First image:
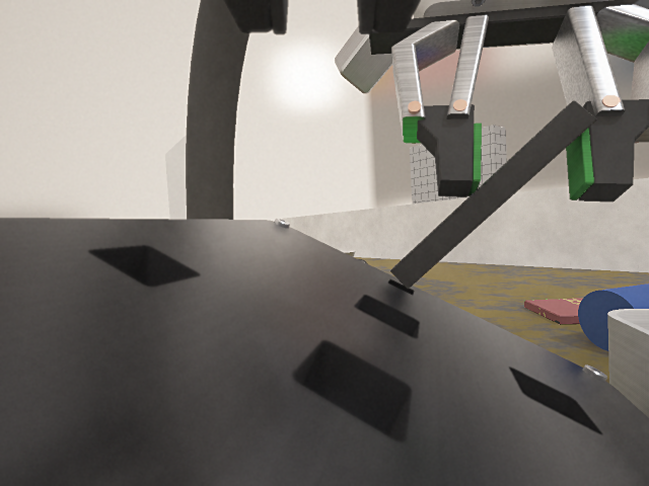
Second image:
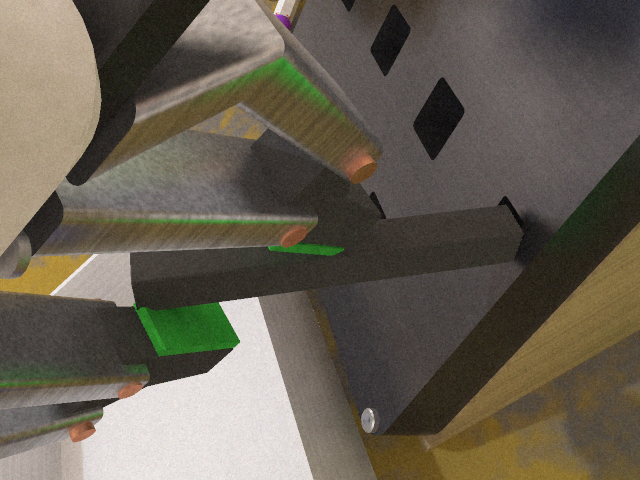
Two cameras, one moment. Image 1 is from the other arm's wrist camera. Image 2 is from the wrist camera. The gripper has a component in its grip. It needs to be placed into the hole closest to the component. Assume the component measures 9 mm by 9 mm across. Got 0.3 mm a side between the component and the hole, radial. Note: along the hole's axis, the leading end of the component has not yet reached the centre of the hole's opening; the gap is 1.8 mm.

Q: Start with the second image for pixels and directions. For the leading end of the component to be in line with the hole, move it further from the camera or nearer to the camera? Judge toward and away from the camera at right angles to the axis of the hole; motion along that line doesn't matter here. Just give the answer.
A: further

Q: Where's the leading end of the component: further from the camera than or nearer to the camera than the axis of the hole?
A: nearer

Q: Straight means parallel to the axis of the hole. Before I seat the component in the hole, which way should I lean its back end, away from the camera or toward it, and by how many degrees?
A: Toward the camera, by 14 degrees.

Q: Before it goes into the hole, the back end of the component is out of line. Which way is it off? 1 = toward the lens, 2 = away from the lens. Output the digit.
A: 2

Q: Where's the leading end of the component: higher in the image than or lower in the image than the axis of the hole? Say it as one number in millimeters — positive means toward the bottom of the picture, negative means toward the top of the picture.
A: 1.5

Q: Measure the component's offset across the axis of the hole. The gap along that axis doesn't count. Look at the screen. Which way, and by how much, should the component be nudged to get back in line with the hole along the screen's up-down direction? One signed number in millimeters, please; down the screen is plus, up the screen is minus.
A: -1.5 mm
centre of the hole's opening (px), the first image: (401, 286)
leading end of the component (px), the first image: (400, 278)
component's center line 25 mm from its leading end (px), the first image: (452, 230)
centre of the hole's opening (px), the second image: (502, 224)
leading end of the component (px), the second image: (509, 233)
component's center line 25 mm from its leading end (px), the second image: (395, 247)
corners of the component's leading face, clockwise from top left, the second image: (506, 203), (524, 233), (513, 263), (496, 233)
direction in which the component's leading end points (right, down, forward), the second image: [0.97, -0.12, 0.19]
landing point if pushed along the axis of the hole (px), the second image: (516, 234)
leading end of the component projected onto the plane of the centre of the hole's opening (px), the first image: (398, 282)

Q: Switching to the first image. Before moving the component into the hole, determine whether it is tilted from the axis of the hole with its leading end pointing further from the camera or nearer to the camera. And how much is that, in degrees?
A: 2° further

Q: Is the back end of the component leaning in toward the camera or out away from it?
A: toward
